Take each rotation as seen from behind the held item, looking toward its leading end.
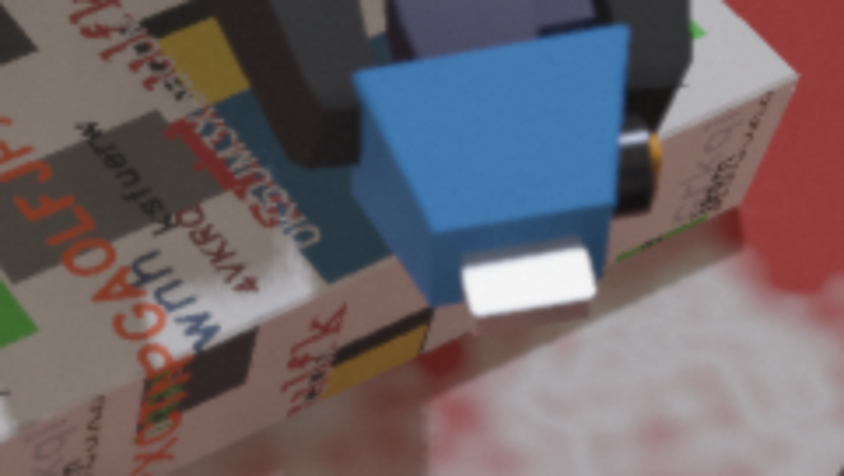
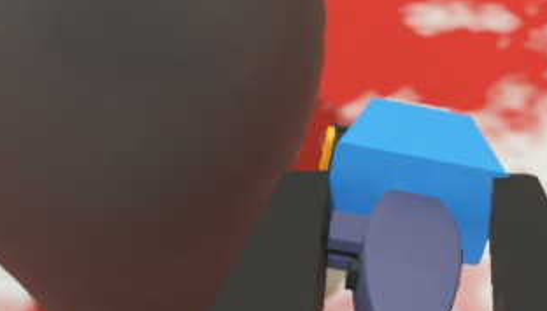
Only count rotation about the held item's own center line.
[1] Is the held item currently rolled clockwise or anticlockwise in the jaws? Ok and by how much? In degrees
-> 11.4° clockwise
